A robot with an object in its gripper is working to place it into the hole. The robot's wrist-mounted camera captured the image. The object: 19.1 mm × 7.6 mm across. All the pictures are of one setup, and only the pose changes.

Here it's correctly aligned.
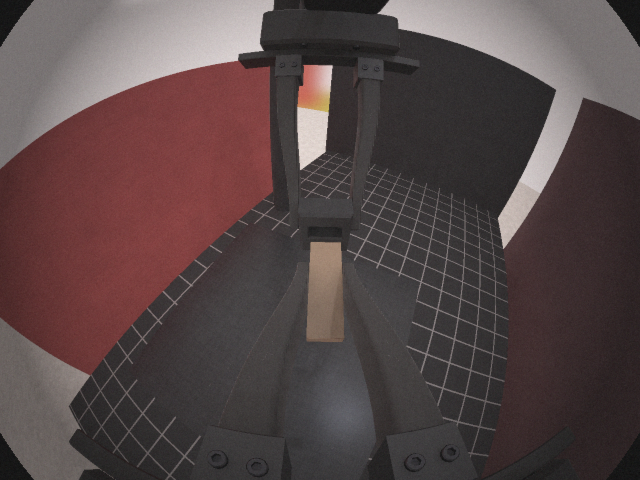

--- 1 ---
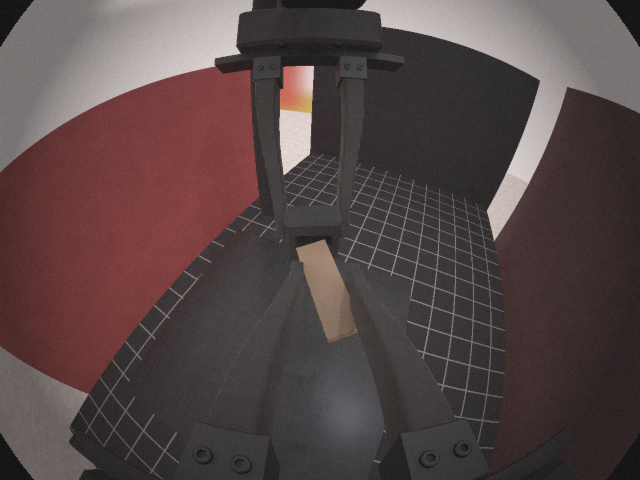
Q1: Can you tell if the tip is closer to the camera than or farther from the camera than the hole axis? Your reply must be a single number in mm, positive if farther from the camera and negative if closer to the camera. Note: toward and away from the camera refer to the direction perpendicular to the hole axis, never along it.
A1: 2
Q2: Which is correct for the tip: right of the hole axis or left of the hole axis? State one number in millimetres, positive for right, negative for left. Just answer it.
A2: -2
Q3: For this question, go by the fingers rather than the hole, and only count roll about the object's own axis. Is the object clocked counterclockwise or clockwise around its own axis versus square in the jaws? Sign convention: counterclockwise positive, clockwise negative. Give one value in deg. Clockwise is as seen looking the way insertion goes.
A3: 6.5
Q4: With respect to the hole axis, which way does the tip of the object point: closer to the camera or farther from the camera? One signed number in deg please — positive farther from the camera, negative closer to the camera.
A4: 0.9
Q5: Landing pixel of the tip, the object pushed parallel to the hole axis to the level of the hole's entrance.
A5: [310, 243]

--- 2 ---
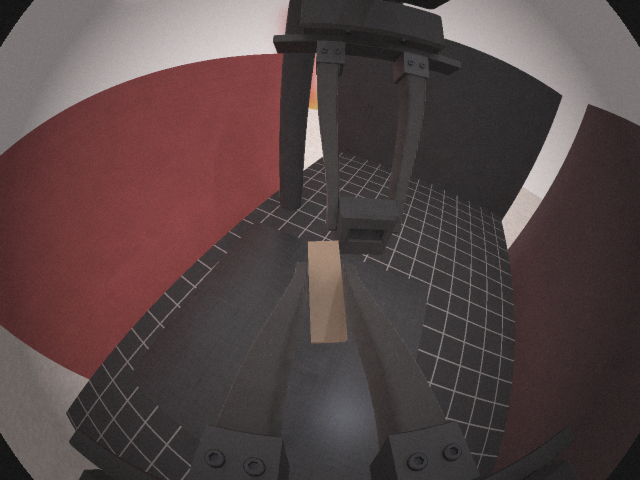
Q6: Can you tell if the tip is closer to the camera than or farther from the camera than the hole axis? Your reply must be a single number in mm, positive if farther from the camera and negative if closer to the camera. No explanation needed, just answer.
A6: 4
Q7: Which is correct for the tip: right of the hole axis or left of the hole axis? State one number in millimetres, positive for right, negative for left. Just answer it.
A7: -28
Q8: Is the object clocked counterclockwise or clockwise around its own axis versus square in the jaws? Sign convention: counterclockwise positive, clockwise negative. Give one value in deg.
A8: -0.2
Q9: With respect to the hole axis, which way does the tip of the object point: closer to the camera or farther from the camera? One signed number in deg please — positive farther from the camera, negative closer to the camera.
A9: -7.0
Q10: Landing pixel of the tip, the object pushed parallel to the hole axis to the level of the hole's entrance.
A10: [322, 242]

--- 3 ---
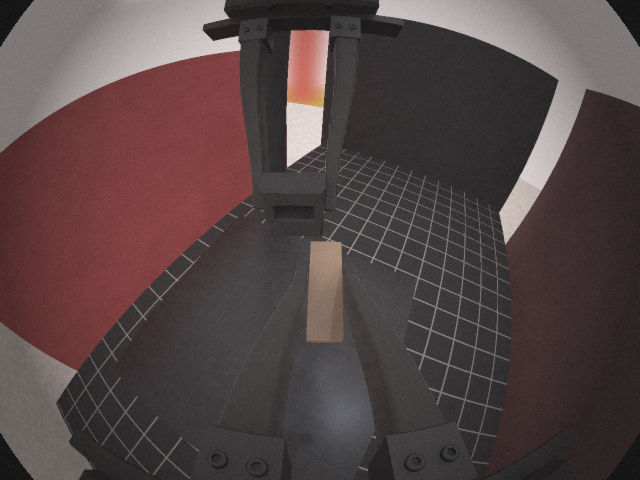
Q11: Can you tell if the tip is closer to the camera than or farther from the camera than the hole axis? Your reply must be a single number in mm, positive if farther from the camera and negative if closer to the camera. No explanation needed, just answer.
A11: 25
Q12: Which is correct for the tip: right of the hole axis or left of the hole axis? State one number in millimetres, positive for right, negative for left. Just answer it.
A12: 20
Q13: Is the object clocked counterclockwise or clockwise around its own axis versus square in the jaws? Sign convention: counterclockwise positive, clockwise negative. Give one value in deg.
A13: 0.0
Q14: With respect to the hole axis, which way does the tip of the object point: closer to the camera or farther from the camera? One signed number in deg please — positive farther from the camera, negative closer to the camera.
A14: -3.0
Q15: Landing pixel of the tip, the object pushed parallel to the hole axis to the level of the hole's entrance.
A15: [325, 242]

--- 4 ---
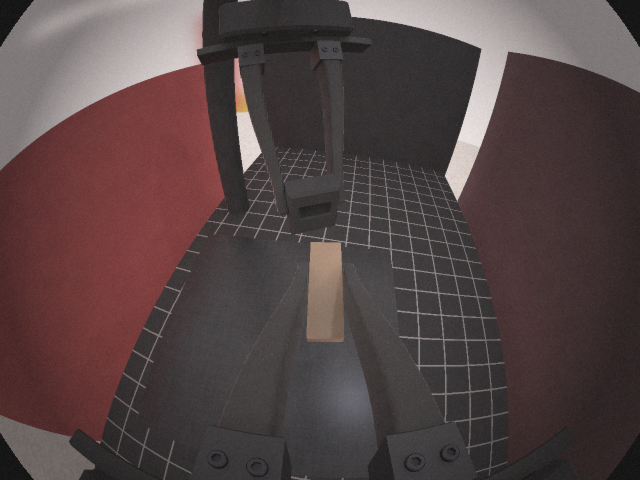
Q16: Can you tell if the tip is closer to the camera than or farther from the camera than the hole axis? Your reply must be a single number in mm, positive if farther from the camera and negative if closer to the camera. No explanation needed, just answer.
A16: 8
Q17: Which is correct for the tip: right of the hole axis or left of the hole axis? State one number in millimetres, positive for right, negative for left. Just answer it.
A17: -3
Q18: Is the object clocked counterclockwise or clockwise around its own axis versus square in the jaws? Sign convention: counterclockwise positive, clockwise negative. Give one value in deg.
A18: 0.0
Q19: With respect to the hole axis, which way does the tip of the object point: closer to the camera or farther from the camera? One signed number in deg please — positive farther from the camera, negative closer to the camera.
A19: 6.2
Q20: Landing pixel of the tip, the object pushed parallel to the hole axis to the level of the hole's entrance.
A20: [315, 219]
